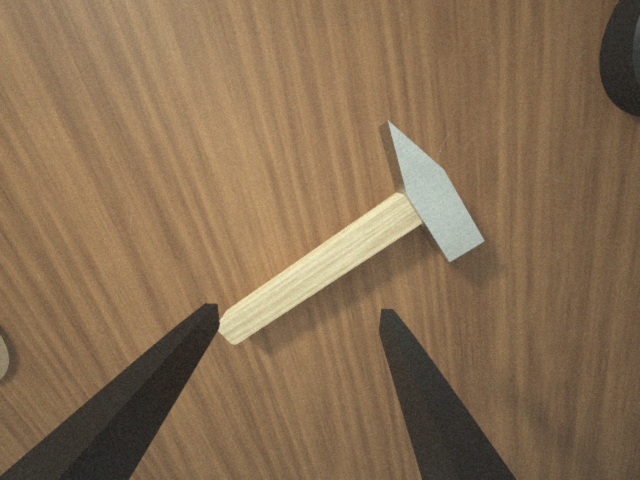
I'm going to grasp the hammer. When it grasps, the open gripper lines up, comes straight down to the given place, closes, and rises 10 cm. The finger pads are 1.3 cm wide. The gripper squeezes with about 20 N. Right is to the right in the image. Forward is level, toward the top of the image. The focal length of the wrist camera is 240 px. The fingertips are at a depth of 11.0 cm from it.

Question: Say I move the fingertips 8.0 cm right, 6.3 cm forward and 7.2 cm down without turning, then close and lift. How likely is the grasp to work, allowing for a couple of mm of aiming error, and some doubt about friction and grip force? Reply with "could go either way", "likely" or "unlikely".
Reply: likely

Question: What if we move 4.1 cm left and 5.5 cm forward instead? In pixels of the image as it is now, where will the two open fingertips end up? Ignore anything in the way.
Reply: [99, 192] and [285, 197]

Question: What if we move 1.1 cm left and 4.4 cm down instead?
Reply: [230, 273] and [346, 277]

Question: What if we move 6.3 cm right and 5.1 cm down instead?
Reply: [345, 270] and [459, 273]
